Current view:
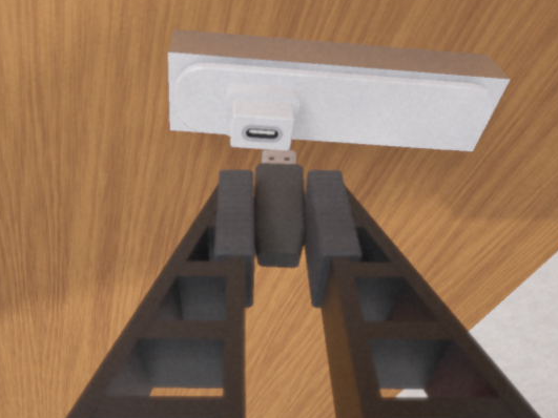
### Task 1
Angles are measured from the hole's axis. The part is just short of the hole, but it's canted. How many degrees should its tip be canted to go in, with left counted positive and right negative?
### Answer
+4°
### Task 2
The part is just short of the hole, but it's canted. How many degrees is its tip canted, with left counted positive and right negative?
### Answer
-4°
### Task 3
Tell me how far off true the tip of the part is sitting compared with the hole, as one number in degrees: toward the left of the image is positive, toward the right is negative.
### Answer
-4°
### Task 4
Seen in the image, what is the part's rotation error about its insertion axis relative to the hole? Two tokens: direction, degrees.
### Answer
anticlockwise 5
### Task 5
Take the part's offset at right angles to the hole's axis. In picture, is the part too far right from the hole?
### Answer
Yes
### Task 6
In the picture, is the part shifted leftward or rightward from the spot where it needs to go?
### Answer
It's shifted rightward.
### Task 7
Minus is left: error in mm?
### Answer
3.9 mm
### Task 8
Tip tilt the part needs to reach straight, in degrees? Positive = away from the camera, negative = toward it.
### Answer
+8°
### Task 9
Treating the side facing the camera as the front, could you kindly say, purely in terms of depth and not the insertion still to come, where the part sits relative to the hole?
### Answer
In front of it
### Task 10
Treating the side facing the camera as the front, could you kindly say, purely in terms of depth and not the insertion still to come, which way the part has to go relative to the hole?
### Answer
Toward the back
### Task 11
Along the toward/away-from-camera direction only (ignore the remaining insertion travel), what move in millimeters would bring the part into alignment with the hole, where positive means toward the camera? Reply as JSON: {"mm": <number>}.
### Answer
{"mm": -0.6}
